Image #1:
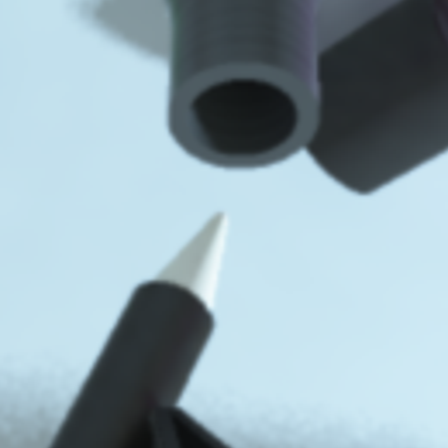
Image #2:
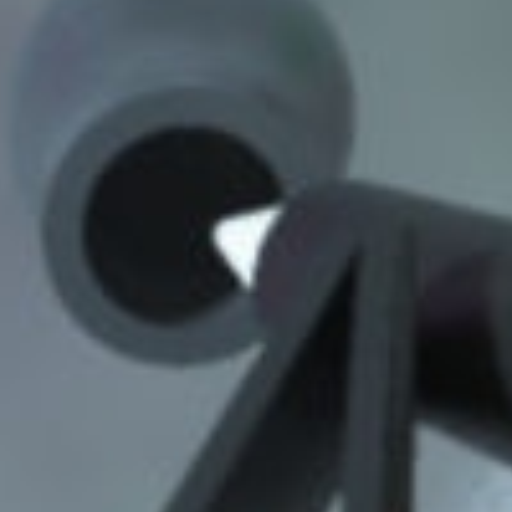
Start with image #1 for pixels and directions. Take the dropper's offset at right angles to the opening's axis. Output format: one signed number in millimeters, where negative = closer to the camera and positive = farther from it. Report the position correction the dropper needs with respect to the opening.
-2.9
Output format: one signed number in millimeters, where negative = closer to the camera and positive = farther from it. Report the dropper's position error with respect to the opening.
2.9
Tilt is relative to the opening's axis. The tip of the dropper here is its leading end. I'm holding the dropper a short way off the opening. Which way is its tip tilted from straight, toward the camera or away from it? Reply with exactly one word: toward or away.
toward
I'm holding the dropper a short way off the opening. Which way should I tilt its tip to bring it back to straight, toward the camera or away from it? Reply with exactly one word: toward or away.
away
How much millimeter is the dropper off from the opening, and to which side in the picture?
2.9 mm to the left
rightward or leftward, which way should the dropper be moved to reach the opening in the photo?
rightward
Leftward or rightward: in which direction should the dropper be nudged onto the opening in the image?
Rightward
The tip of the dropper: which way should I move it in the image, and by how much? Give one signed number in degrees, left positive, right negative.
21°
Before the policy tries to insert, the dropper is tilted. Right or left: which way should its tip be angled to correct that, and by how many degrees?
Left, 21 degrees
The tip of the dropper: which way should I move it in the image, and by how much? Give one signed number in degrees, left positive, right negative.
21°
